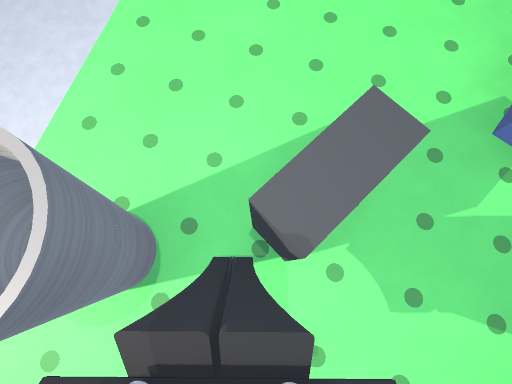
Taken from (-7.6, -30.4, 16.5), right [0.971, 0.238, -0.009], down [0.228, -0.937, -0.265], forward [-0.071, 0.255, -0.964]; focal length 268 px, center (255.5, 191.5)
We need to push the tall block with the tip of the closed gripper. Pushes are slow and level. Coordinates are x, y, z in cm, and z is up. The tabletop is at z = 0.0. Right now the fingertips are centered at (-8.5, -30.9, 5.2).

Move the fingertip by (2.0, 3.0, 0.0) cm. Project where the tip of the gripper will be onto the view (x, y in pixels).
(296, 211)

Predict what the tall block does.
It slides along with almost no turn.
